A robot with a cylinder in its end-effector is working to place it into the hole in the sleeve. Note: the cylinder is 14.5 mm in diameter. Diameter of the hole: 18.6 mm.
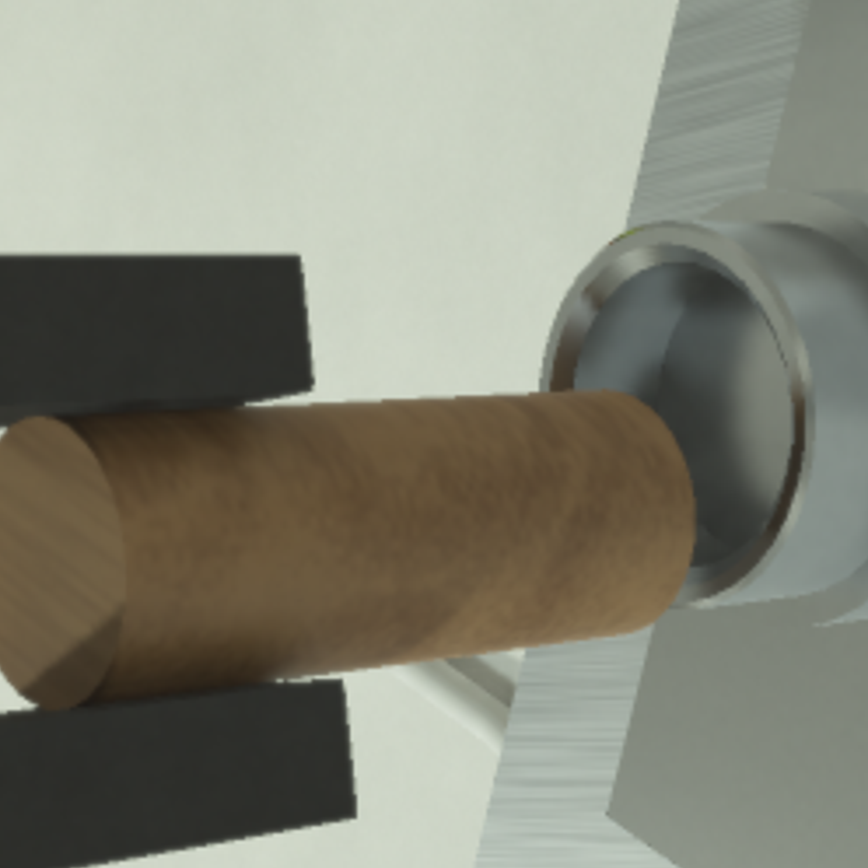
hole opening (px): (664, 415)
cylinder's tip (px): (607, 512)
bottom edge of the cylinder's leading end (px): (616, 635)
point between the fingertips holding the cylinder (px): (257, 543)
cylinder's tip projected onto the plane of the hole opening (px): (676, 506)
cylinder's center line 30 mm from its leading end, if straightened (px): (184, 550)
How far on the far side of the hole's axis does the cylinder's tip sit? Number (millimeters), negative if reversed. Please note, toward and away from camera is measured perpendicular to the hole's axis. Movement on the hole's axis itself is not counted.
0
